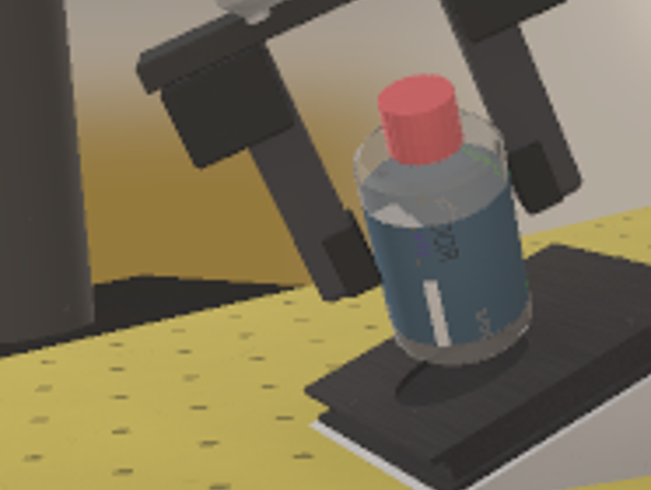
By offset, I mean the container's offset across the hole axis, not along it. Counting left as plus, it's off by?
-4.4 mm
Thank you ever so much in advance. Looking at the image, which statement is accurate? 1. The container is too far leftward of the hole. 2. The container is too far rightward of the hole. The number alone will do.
2
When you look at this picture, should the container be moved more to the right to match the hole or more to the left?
left
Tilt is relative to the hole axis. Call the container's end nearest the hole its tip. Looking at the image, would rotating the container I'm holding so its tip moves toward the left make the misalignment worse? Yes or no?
Yes
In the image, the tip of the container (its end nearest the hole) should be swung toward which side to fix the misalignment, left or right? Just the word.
right
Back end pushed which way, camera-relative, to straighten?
Away from the camera.
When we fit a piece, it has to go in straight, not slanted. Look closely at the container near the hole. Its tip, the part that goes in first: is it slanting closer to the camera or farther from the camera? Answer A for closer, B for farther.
B
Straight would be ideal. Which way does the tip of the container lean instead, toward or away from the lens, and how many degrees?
Away from the lens, 19°
